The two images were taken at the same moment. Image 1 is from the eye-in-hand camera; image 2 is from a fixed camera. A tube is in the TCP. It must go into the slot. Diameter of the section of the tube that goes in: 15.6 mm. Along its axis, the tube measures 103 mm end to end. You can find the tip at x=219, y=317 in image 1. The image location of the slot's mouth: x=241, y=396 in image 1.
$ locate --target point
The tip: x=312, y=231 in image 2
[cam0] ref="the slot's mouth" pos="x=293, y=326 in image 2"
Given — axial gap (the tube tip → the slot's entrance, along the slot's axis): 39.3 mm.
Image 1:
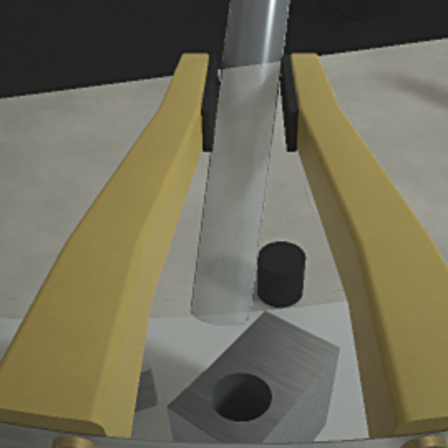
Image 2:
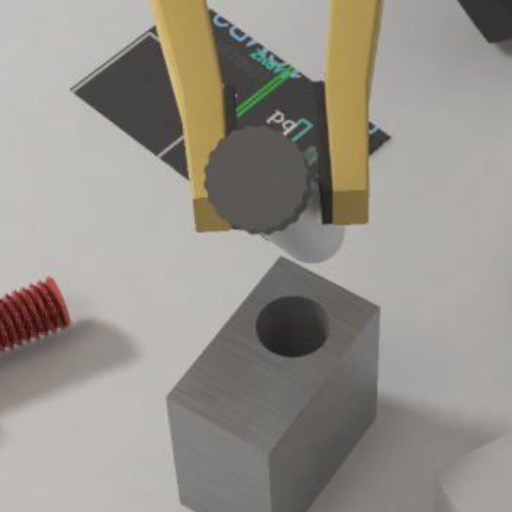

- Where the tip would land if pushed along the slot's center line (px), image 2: x=314, y=325
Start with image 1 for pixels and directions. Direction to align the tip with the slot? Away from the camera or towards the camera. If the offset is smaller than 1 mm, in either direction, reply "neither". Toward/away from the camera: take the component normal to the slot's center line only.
neither
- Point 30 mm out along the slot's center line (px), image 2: x=290, y=255
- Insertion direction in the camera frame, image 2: [0.00, 0.53, 0.85]
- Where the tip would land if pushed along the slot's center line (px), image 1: x=223, y=396
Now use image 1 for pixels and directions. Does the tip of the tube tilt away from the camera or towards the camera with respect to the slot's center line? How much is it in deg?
Towards, 31 deg
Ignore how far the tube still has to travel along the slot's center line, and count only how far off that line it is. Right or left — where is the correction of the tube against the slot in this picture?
Right
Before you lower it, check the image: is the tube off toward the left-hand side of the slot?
Yes
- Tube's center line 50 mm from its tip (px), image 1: x=243, y=132
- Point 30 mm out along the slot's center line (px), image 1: x=240, y=339
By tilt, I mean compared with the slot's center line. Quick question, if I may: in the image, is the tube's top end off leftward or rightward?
It is off 9° rightward.
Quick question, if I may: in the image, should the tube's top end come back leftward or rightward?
It should come back 9° leftward.
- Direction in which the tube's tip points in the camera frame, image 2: [0.09, -0.01, 1.00]
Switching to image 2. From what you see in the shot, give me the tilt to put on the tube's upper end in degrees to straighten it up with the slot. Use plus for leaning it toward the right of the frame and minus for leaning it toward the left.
6°
